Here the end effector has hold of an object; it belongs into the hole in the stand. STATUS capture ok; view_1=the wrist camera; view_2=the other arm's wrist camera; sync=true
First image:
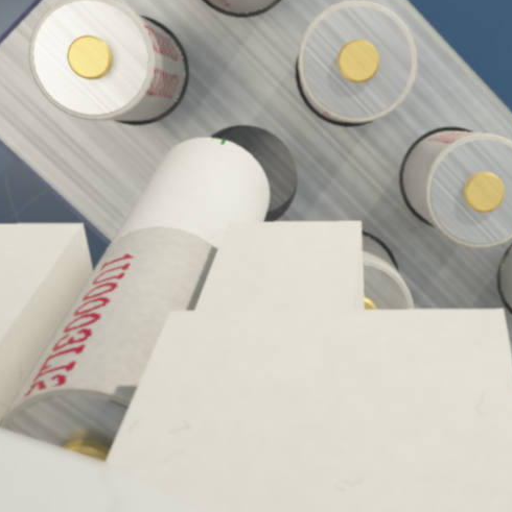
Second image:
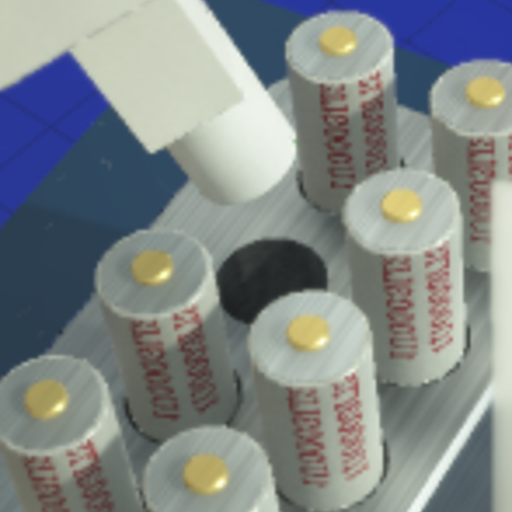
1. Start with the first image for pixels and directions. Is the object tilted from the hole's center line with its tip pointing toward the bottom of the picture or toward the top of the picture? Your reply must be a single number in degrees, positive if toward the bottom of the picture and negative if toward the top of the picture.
-20

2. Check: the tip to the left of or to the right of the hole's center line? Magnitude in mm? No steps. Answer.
Left, 2 mm

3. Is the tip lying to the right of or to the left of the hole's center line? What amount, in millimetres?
Left, 2 mm

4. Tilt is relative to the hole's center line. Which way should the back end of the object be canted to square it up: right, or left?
It should be canted right.

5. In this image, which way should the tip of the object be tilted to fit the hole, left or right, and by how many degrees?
Left, 6 degrees
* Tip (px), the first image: (213, 189)
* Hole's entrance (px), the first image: (244, 178)
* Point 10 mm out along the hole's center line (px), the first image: (239, 182)
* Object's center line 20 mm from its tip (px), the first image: (177, 268)
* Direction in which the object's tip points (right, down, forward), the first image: [0.02, -0.51, 0.86]
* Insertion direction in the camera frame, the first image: [-0.09, -0.18, 0.98]
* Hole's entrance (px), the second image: (270, 281)
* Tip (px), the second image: (248, 163)
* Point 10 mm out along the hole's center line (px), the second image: (262, 233)
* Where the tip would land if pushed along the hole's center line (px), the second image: (266, 268)
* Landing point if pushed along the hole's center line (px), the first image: (228, 179)

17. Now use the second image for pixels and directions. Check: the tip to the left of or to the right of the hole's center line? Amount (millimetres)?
0 mm

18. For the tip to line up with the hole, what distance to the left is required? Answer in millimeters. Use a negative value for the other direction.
0

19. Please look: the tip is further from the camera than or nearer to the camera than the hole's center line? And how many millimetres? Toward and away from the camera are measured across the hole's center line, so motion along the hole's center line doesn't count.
Further, 2 mm

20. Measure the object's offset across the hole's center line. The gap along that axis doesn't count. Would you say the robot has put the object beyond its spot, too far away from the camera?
Yes

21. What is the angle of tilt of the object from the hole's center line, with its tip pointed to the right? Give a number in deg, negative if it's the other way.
21

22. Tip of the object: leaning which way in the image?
Right
